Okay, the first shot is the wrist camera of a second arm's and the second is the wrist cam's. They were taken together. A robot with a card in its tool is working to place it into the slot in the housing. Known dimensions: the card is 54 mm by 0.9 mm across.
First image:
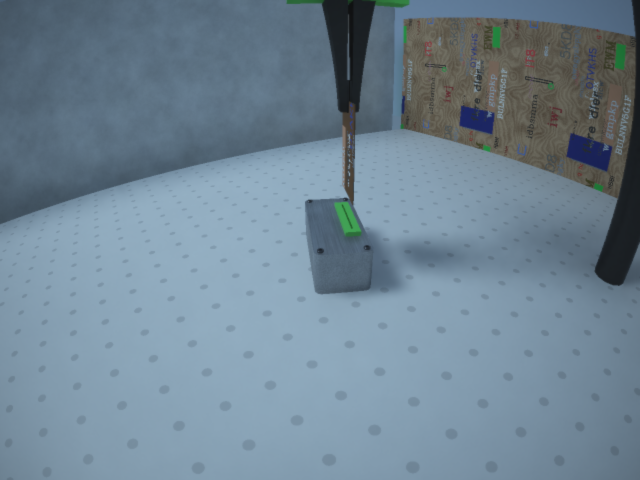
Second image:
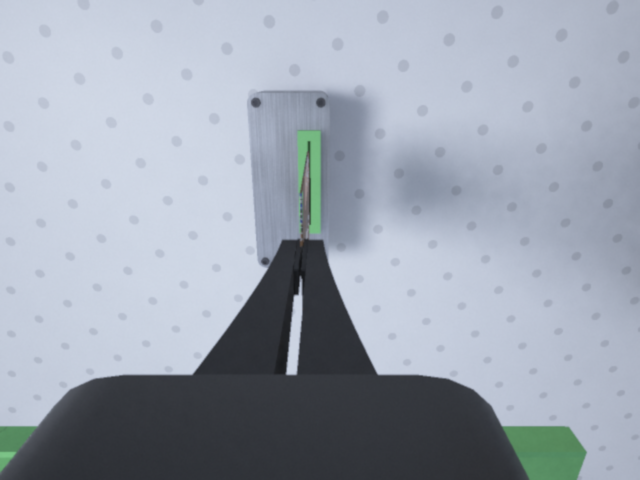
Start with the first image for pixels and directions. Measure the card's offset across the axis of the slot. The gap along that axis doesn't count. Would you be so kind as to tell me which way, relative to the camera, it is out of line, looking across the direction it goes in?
Toward the camera

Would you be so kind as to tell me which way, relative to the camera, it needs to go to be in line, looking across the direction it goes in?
Away from the camera

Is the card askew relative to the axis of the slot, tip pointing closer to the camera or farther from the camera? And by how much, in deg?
0°
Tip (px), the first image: (347, 194)
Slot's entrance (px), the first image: (346, 215)
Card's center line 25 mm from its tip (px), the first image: (347, 168)
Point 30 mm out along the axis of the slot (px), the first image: (347, 186)
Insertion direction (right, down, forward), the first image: [0.02, 0.87, 0.49]
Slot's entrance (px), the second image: (309, 184)
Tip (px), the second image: (308, 197)
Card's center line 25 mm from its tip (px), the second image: (307, 211)
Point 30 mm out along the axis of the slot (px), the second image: (308, 198)
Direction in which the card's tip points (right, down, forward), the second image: [0.00, -0.39, 0.92]
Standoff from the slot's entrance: 22.7 mm
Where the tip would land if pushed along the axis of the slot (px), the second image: (309, 187)
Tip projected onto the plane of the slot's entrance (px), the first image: (347, 216)
